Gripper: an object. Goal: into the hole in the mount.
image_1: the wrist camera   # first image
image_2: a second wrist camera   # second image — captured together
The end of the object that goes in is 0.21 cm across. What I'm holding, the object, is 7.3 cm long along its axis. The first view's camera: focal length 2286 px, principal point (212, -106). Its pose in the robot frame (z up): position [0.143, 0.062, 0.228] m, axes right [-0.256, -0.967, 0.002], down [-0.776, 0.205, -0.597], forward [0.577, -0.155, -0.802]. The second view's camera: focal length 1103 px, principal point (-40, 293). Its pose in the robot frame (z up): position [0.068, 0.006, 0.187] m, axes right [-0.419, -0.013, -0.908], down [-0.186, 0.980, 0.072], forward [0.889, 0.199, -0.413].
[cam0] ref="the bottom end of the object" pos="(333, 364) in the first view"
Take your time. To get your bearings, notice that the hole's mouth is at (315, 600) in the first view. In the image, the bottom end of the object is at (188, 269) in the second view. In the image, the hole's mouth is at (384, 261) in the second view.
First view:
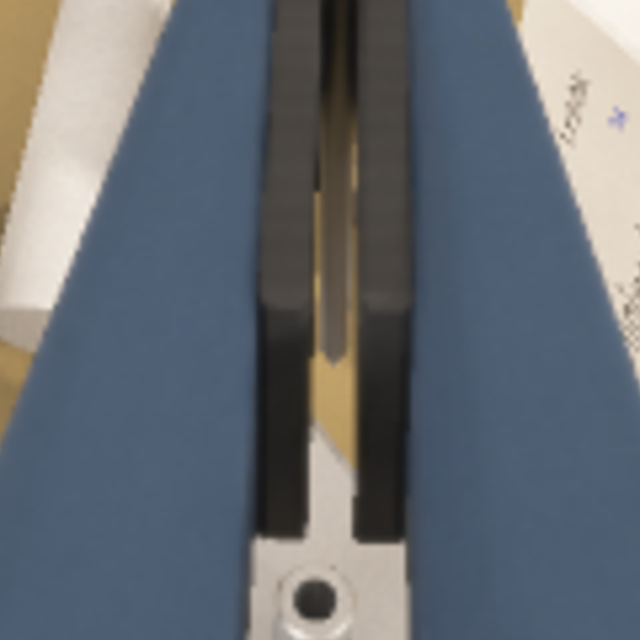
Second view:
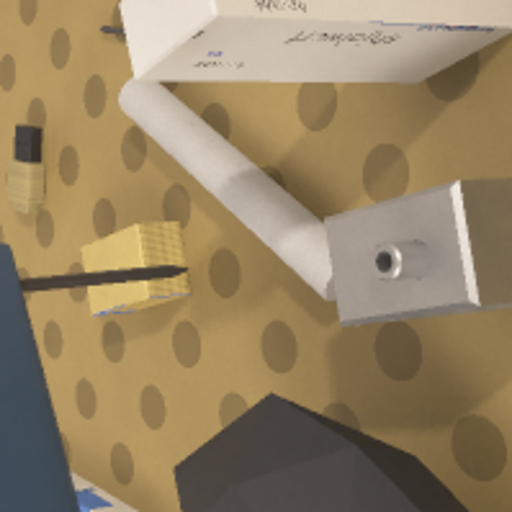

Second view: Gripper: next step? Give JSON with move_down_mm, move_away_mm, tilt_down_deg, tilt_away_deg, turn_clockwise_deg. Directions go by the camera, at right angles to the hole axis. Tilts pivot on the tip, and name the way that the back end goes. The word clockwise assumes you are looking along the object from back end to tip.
{"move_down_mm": 1.2, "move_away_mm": -2.6, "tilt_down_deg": -1, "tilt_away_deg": -2, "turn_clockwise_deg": 0}
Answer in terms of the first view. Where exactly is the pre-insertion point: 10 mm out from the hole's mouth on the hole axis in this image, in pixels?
(320, 555)
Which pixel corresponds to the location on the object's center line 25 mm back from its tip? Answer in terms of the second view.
(45, 283)
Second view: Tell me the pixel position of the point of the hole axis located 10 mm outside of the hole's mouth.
(338, 265)
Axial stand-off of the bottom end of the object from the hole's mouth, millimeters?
37.8 mm
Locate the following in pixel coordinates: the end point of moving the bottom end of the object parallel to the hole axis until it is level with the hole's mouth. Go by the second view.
(371, 255)
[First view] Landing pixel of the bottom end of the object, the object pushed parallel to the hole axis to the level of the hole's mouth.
(313, 565)
